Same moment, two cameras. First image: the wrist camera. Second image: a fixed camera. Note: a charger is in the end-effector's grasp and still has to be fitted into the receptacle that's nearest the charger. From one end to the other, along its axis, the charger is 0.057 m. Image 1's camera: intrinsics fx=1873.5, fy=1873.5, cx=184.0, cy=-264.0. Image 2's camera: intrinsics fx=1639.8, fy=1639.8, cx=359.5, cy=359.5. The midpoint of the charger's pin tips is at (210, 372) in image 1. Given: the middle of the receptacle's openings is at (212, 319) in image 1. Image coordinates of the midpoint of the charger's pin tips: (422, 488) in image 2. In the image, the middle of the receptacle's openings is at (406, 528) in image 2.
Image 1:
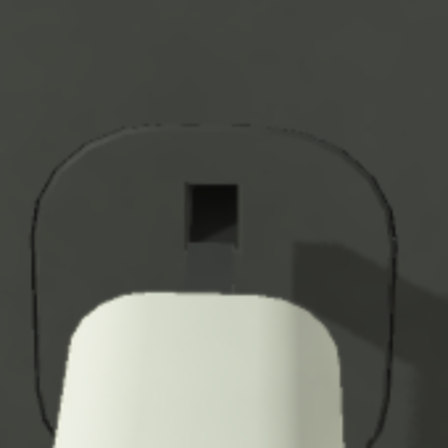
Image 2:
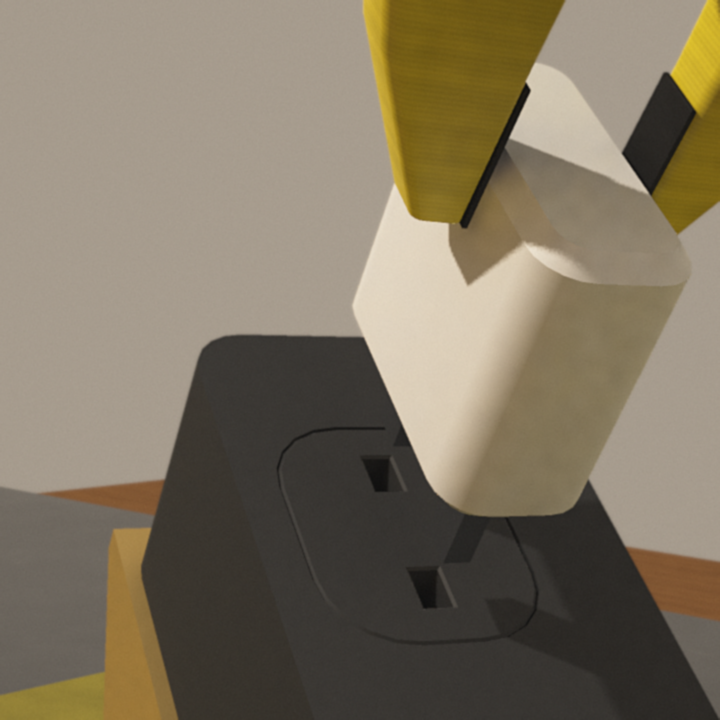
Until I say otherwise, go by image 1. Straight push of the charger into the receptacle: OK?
Yes. It's lined up and straight, so push it straight in.
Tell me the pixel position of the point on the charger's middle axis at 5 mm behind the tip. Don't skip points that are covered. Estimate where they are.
(208, 411)
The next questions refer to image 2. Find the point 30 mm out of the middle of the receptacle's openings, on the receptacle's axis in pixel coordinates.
(472, 368)
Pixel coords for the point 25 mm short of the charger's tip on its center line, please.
(478, 352)
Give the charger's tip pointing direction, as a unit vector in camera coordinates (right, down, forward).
[-0.27, 0.75, 0.61]
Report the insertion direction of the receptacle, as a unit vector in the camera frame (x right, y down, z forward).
[-0.27, 0.75, 0.60]
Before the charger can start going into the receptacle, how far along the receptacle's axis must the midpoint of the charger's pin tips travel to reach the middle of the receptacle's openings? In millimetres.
7.7 mm
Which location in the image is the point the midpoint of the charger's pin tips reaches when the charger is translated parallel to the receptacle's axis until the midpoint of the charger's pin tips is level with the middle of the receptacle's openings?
(406, 527)
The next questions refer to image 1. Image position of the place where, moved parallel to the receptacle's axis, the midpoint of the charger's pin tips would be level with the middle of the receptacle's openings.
(212, 317)
